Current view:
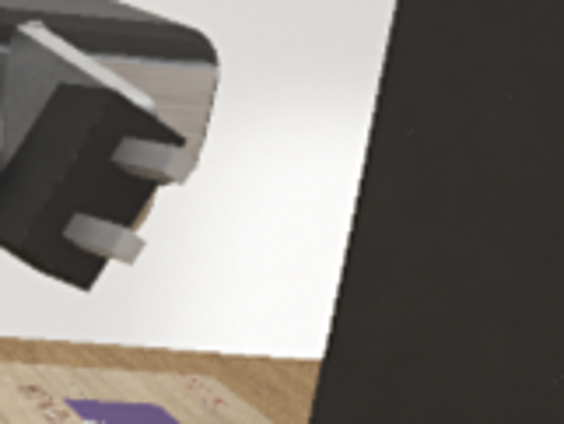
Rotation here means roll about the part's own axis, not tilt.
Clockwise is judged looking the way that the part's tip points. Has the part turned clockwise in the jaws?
no
